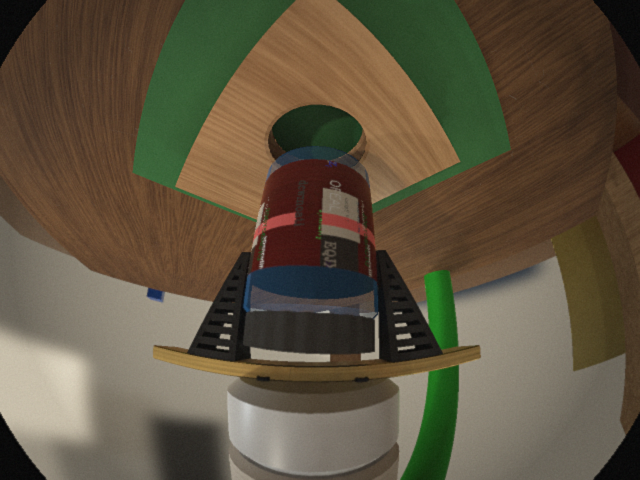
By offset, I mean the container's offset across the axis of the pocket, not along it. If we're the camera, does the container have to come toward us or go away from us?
toward us
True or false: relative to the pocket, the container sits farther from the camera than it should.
True
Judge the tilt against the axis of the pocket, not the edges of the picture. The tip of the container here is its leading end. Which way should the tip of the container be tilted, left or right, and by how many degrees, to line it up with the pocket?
Left, 2 degrees
